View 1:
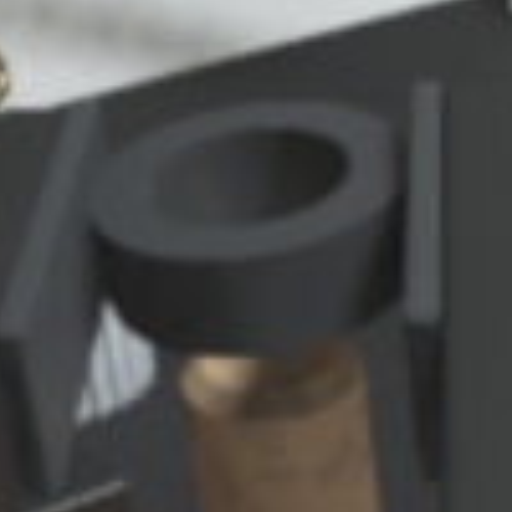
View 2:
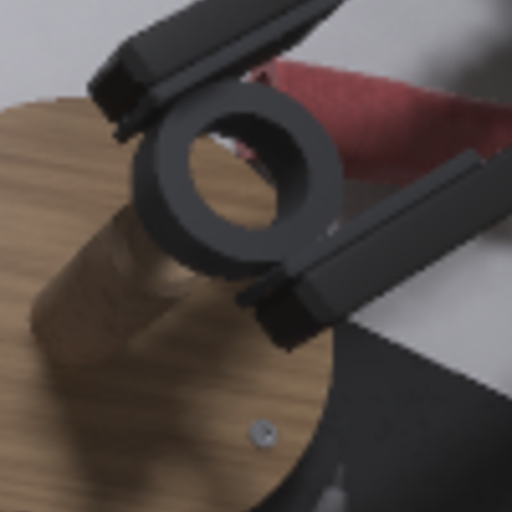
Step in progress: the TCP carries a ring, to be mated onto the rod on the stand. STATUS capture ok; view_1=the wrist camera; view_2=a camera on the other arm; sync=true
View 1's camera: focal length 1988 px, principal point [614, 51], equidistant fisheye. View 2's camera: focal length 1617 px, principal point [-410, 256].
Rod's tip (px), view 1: [269, 354]
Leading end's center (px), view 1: [265, 272]
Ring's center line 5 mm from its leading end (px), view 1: [256, 221]
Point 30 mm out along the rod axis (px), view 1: [234, 47]
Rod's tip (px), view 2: [167, 240]
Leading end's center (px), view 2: [219, 191]
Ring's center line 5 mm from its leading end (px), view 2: [235, 180]
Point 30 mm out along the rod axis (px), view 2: [248, 169]
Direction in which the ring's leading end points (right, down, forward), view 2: [-0.08, 0.29, 0.95]
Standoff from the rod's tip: 11 mm
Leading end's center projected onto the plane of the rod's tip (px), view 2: [190, 217]
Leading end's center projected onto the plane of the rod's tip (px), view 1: [279, 385]

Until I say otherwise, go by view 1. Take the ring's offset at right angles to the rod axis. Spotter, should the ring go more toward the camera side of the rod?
No

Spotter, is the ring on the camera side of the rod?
Yes

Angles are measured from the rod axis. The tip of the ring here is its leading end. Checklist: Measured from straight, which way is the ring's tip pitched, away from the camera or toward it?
The tip is pitched 2° away from the camera.

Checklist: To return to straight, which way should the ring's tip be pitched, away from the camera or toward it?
The tip should be pitched 2° toward the camera.
